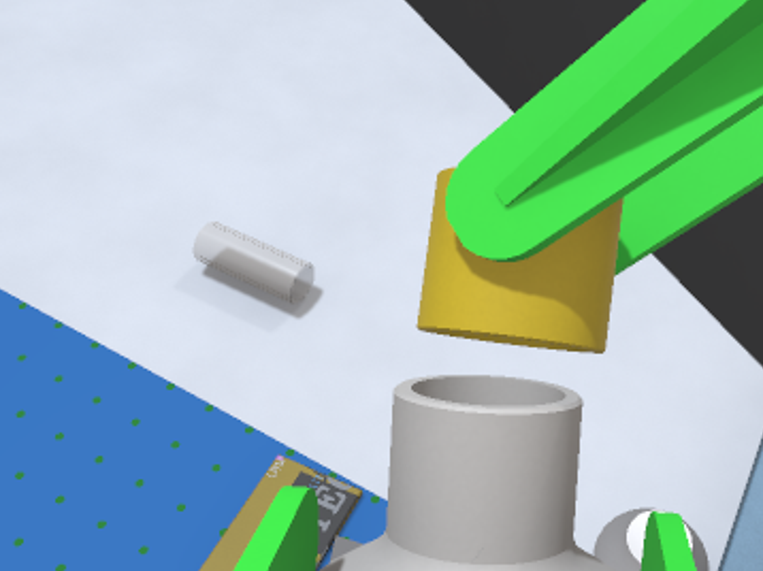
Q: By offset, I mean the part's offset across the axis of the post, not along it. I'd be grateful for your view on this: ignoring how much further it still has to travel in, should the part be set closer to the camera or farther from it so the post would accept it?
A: closer

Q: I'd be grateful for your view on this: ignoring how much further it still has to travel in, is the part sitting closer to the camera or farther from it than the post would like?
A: farther

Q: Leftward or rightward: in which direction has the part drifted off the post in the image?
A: Rightward

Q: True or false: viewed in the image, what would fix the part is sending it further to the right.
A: False

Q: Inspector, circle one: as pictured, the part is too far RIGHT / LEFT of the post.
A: Right

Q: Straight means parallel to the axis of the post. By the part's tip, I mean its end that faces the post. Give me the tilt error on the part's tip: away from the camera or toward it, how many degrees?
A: Toward the camera, 9.7°

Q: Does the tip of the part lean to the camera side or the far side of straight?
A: It leans to the camera side, by 9.7°.

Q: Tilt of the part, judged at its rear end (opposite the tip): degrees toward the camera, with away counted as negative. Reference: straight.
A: -9.7°

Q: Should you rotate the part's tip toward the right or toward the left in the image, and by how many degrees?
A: Toward the right, 3.8°

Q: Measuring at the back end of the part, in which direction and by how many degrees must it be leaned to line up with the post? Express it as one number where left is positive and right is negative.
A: +3.8°

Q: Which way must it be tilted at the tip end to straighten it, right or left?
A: right
